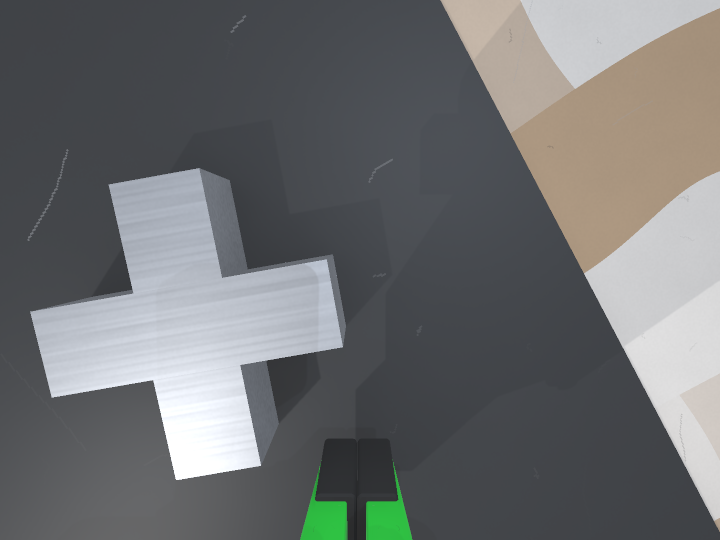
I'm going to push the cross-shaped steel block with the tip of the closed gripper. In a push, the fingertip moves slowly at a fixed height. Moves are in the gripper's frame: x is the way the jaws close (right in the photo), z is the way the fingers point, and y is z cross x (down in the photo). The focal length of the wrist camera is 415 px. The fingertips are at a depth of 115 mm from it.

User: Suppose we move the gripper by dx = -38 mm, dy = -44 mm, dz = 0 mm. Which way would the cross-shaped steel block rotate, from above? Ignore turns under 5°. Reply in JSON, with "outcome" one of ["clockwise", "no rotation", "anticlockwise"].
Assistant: {"outcome": "no rotation"}
